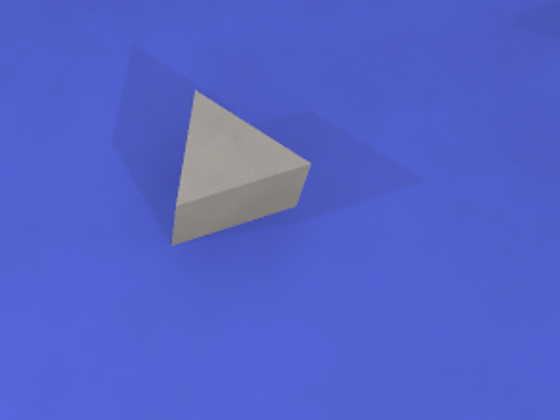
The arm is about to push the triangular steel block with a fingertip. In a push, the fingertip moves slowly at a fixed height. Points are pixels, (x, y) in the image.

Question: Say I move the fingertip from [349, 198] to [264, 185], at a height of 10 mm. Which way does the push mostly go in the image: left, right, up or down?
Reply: left

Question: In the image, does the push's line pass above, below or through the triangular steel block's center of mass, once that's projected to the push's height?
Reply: Through it

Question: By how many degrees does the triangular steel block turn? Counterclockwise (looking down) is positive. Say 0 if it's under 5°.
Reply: 0
